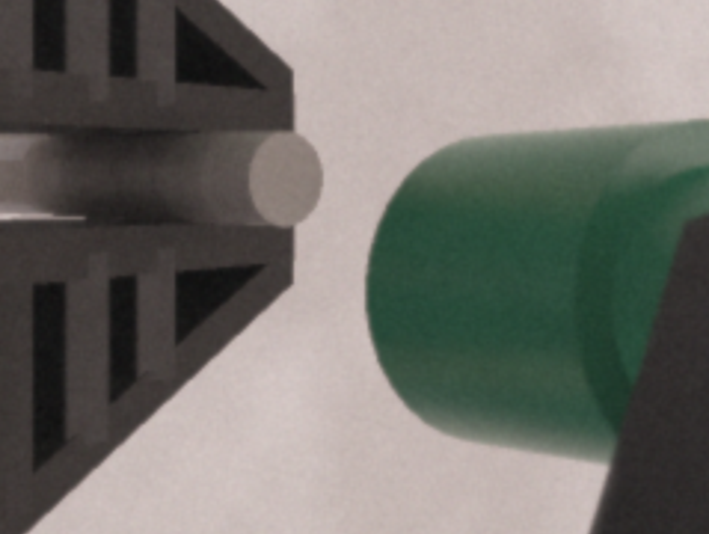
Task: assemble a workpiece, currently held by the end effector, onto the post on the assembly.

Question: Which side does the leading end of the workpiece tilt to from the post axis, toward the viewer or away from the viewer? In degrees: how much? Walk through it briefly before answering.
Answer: Leading end at (492, 288)
10 mm back along its center line: (639, 295)
If it were straight, that would be at (670, 301)
The difference has a component of 27.7 px toward the viewer
At about 14.99 px/mm, that's 27.7 / 14.99 = 1.8 mm
Its tail end leans asin(1.8 / 10) = 10° that way, so its leading end points away from the viewer
=> Away, 10 deg
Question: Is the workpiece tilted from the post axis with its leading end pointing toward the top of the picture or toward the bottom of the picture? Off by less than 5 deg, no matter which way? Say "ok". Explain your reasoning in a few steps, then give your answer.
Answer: Leading end at (492, 288)
10 mm back along its center line: (639, 295)
If it were straight, that would be at (670, 301)
The difference has a component of 5.9 px toward the top of the picture
At about 24.67 px/mm, that's 5.9 / 24.67 = 0.2 mm
Its tail end leans asin(0.2 / 10) = 1° that way, so its leading end points toward the bottom of the picture
=> ok
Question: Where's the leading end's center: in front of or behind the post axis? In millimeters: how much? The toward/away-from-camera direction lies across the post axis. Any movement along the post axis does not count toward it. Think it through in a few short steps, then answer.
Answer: Leading end at (492, 288), post at (286, 179)
Gap along the axis ≈ 21.7 mm
Pushed straight on, it lands at (195, 266)
Its miss has a component of 86.5 px toward the viewer
Scale that way ≈ 14.65 px/mm
Offset = 86.5 / 14.65 = 5.9 mm
=> In front, 5.9 mm
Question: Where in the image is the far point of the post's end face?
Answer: (323, 181)
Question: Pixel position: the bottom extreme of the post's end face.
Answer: (284, 226)
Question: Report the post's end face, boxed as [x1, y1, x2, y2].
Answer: [249, 132, 323, 226]
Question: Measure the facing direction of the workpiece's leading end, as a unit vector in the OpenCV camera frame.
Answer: [-0.64, 0.02, 0.77]
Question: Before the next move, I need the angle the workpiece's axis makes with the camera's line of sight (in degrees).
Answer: 36 deg
